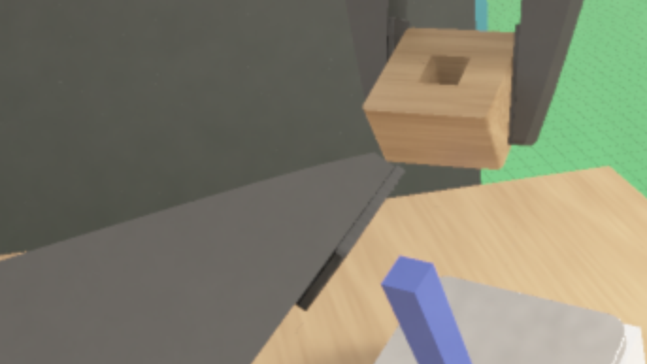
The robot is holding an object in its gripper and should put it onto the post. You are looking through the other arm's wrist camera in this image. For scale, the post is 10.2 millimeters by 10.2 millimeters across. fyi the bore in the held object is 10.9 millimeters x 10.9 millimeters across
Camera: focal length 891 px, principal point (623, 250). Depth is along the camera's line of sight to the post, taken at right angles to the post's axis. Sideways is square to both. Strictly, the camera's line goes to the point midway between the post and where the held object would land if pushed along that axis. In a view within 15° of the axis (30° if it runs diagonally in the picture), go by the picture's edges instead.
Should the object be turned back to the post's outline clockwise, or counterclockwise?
clockwise

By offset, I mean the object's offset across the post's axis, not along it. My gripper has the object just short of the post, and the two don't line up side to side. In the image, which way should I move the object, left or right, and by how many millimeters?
Left, 26.6 mm

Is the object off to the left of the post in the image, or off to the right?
It's off to the right.

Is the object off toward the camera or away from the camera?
away from the camera

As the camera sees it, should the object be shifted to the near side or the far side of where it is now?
the near side
